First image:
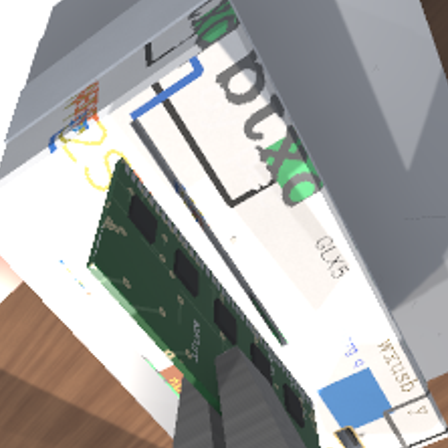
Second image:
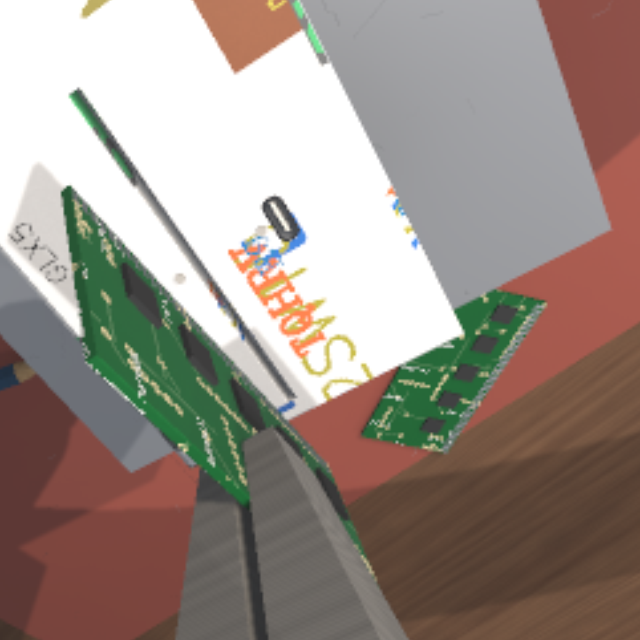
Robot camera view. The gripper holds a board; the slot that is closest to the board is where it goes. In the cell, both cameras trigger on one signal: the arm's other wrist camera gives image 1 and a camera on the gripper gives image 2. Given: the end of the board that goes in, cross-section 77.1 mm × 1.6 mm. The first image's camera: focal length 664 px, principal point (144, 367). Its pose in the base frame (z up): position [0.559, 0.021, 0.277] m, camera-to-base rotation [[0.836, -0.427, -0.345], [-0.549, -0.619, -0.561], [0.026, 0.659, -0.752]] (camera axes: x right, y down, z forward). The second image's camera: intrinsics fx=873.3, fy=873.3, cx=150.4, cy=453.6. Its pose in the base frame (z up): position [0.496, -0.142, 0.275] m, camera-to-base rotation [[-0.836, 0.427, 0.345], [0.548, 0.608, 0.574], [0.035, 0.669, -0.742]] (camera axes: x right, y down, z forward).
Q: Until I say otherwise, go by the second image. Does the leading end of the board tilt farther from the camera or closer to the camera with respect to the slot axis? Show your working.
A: If it were straight, the board would be seen about 36° from end-on
It's seen about 39° from end-on
Its tail end leans 39 - 36 = 3° farther from the camera, so its leading end points closer to the camera
Answer: Closer
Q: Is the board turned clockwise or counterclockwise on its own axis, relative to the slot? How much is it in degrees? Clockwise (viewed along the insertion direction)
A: Counterclockwise, 4°
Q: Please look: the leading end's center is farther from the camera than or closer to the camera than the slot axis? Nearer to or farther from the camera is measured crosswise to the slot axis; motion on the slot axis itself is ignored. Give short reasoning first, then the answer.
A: The second image: leading end at (215, 349), slot at (198, 267)
The first image: leading end at (226, 295), slot at (219, 247)
Let g be the gap along the axis, d the offset away from the second image's camera, and s the offset to the right in the second image
s ≈ 0.9 mm
In the second image it looks 13.8 mm out along the axis: 0.51 g + 0.86 d = 13.8
In the first image it looks 10.5 mm out along the axis: 0.53 g - 0.85 d - 0.07 s = 10.5
Solving: g = 23.4 mm, d = 2.2 mm
Answer: Farther
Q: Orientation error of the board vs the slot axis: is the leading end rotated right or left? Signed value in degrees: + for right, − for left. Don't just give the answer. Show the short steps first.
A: Leading end at (215, 349)
20 mm back along its center line: (241, 427)
If it were straight, that would be at (227, 425)
The difference has a component of 13.2 px right
At about 6.63 px/mm, that's 13.2 / 6.63 = 2.0 mm
Its tail end leans asin(2.0 / 20) = 6° that way, so its leading end points left
Answer: -6
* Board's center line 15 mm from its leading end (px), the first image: (227, 335)
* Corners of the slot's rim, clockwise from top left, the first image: (133, 128), (140, 123), (286, 340), (280, 343)
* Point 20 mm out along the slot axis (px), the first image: (229, 293)
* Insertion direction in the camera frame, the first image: [-0.03, -0.66, 0.75]
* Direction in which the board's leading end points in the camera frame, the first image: [0.08, -0.64, 0.77]
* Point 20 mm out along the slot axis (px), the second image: (207, 327)
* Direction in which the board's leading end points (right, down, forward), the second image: [-0.14, -0.68, 0.72]
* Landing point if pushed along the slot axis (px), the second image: (204, 276)
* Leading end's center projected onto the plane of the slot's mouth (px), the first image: (215, 240)
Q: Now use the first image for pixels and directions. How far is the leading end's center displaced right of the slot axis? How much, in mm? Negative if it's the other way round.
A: -0.7
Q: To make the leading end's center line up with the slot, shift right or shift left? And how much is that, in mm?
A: Right, 0.7 mm
